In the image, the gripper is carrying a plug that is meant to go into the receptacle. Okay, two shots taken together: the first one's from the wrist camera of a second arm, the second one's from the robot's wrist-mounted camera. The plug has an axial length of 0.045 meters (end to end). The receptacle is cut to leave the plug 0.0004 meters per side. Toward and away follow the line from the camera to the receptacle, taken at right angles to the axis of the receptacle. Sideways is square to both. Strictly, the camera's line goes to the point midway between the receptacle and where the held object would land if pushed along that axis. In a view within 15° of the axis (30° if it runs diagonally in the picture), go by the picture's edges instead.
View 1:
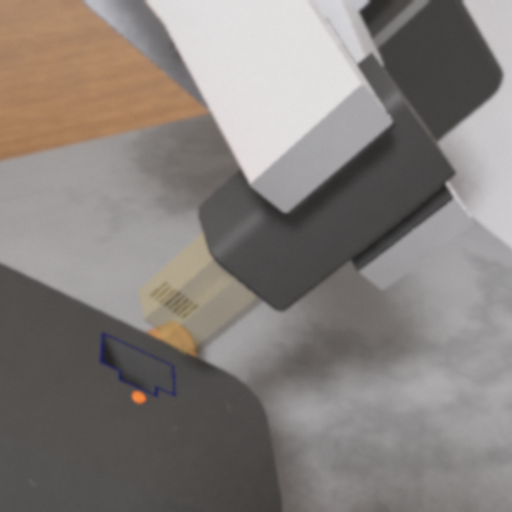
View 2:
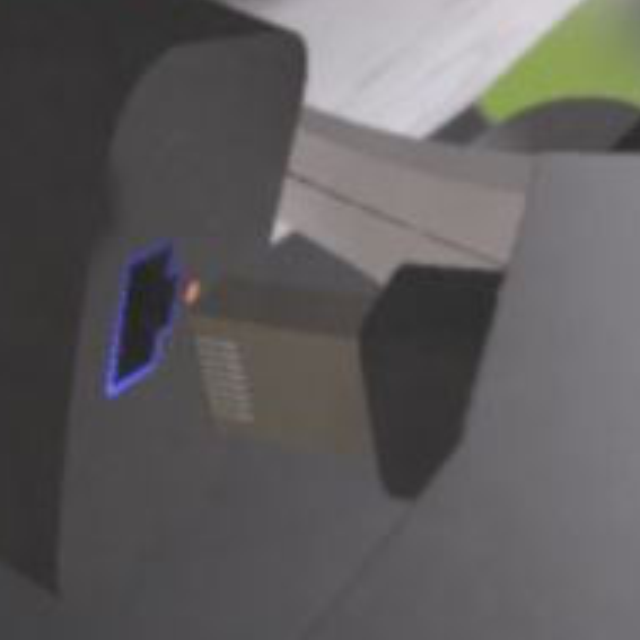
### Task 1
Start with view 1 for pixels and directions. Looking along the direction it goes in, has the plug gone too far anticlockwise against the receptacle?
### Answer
Yes

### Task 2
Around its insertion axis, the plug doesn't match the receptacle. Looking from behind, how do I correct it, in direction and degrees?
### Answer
Clockwise by 12°

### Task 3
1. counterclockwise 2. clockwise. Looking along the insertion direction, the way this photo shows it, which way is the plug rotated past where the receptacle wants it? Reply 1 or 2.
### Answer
1

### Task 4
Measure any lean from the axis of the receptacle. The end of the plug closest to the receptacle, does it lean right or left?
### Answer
It leans left.

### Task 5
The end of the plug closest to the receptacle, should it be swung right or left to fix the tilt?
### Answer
It should be swung right.

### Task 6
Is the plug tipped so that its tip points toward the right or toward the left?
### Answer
Its tip points toward the left.

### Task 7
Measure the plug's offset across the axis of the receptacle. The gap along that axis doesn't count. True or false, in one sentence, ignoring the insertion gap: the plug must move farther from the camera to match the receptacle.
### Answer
False, it must not move farther from the camera.
